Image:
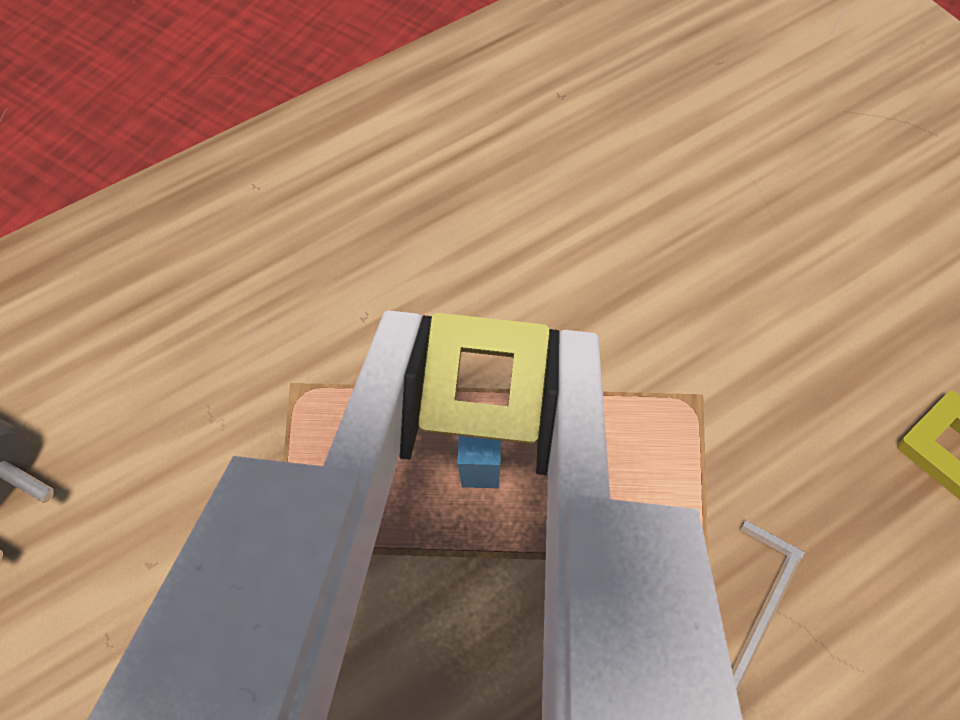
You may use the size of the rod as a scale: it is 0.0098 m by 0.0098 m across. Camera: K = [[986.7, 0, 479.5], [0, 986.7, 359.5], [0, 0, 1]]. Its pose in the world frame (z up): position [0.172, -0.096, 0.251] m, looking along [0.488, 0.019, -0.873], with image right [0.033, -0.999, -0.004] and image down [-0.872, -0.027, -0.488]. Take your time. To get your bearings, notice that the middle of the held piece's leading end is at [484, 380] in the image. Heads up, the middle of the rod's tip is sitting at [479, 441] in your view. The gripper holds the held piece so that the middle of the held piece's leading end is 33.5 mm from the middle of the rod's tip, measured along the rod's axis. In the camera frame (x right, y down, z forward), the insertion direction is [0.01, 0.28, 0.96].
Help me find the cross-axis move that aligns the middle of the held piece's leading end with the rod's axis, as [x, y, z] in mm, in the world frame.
[-5.3, 1.2, -1.2]
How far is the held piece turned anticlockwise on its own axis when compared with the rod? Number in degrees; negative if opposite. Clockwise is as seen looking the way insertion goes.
-5
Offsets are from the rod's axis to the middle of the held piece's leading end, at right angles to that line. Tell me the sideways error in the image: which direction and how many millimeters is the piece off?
Right, 1.4 mm
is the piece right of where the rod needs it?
yes
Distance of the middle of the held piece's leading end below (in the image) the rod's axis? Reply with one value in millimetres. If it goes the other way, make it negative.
-5.4
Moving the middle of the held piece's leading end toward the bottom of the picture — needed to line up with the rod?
Yes
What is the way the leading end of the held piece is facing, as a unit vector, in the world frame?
[0.34, 0.01, -0.94]
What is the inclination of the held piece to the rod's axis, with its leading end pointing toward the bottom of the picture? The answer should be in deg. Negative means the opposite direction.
-7
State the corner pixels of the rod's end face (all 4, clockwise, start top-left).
[466, 428], [493, 428], [492, 455], [465, 454]
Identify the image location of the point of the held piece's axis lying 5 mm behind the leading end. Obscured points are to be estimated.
[484, 376]
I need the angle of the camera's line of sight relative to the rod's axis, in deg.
12°
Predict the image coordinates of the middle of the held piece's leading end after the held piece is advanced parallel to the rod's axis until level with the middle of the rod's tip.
[485, 418]
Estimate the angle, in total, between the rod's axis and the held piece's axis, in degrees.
7°
